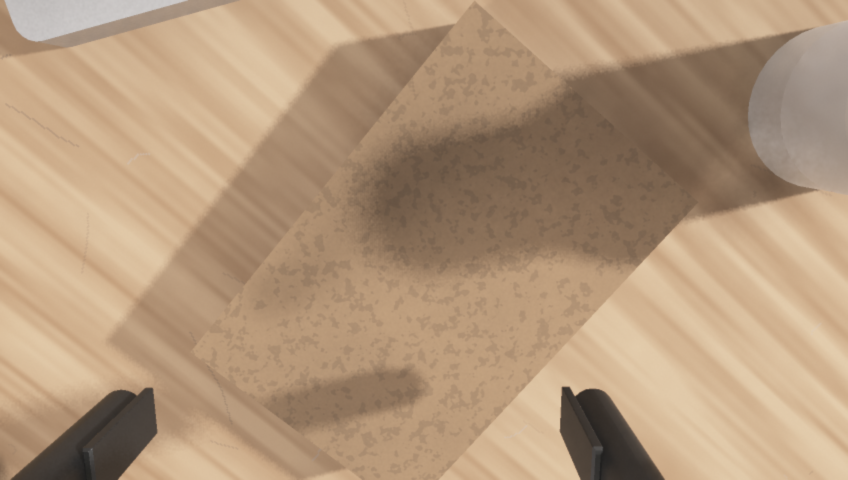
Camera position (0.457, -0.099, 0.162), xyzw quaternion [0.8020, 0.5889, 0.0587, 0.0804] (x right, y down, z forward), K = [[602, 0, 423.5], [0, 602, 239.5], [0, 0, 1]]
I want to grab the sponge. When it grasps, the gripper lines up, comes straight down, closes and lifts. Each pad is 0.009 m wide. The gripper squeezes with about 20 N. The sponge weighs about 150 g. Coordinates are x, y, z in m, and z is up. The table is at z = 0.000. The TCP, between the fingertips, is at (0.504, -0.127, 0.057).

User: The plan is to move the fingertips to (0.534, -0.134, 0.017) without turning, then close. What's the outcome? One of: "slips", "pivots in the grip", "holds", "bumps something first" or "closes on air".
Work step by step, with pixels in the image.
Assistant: Open fingertips: (243, 443) and (530, 442)
Their height above the table: 0.017 m
Way in: clear.
The fingers overlap it by 0.012 m from their tips.
They meet a corner or a slope.
That's too steep for friction to hold.
Answer: slips

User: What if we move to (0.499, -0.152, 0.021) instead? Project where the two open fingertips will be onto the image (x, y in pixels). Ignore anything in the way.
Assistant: (118, 349) and (425, 348)

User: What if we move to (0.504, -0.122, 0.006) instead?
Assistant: (256, 314) and (537, 314)
